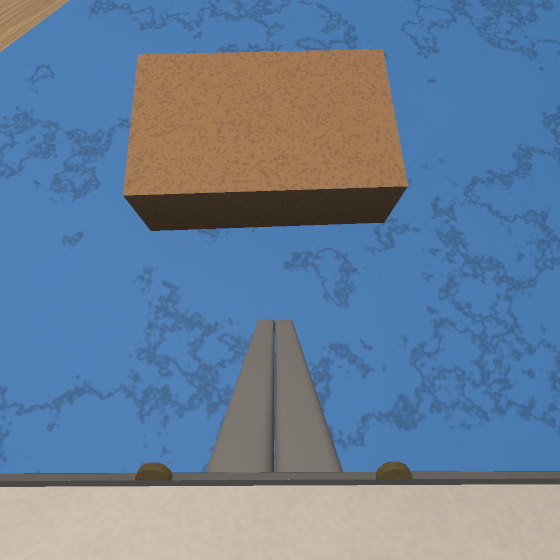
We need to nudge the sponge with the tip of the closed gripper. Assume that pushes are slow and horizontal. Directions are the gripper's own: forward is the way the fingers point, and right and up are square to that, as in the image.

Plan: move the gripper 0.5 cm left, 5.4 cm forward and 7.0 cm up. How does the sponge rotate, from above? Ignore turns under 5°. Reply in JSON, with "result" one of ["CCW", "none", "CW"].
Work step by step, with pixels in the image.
The push goes from (275, 337) to (262, 129).
In the image, it goes mostly up.
The center of mass is at (265, 141). Projected to the push's height, it's at (265, 136).
The push's line passes through the center of mass.
Pushing up, through the center of mass, slides it with almost no turn.
Answer: {"result": "none"}
